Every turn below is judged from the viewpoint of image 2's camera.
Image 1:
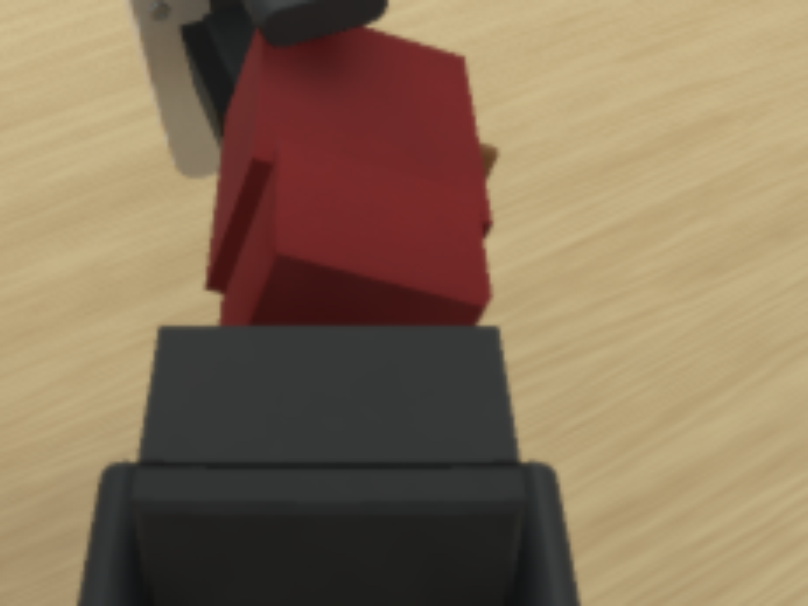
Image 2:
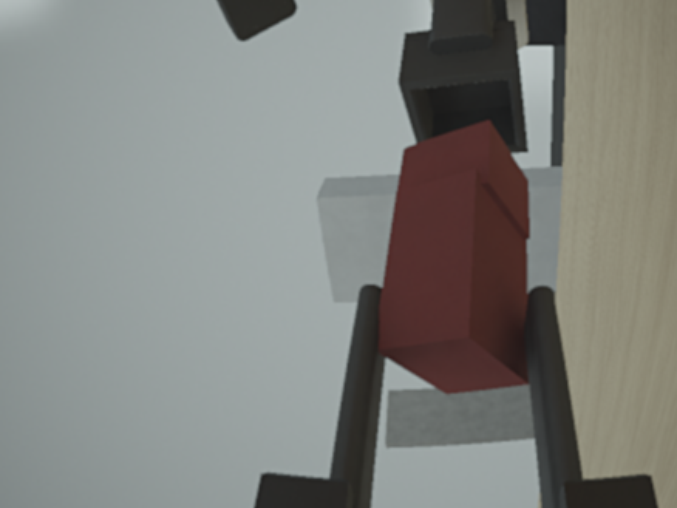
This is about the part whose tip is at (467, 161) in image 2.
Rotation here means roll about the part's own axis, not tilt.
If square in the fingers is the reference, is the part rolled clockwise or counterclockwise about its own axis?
counterclockwise

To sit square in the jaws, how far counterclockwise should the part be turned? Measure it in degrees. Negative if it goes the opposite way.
-27.9

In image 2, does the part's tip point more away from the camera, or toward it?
away
